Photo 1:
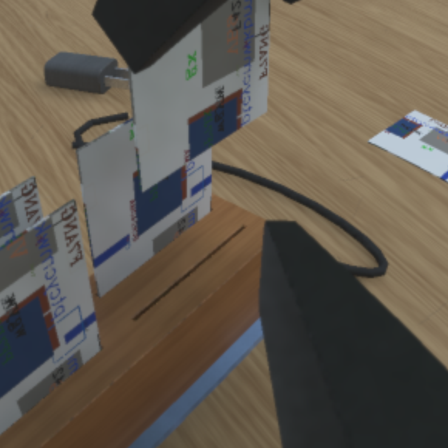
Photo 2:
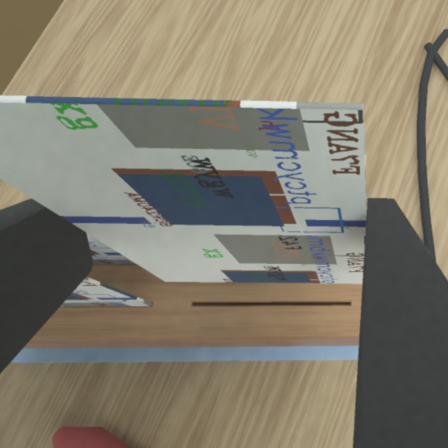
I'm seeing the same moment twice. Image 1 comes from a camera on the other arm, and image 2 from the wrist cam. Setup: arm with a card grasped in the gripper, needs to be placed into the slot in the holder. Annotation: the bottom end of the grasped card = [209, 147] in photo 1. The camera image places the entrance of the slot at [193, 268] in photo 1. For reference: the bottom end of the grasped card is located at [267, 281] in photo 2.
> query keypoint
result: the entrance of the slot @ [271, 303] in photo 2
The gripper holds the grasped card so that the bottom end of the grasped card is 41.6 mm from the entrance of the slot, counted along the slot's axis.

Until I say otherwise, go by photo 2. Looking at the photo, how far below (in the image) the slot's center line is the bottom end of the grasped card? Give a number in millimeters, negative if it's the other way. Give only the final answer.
1
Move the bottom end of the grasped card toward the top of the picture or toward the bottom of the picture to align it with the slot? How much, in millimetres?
up, 1 mm
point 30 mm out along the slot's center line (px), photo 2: [252, 286]
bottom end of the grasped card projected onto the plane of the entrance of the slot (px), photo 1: [208, 258]
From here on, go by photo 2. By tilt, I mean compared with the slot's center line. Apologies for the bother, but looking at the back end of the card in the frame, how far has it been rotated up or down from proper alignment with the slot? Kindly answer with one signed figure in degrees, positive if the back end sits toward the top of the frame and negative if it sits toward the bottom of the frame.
+2°
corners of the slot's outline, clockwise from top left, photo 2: [194, 302], [347, 301], [347, 304], [194, 305]
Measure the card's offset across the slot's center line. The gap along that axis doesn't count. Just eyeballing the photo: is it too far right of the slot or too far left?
It's too far right.
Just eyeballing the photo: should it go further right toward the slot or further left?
It should go further left.
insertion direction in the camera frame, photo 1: [0.00, 0.74, 0.67]
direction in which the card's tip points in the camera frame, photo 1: [0.02, 0.75, 0.66]
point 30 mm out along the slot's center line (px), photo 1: [192, 191]
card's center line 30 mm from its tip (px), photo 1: [207, 46]
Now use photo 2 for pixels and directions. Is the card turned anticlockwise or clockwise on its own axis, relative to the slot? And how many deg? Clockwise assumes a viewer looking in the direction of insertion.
clockwise, 1°
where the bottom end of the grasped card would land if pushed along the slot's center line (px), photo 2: [290, 305]
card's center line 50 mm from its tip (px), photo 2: [214, 214]
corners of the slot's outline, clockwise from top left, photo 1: [134, 315], [240, 226], [243, 227], [137, 317]
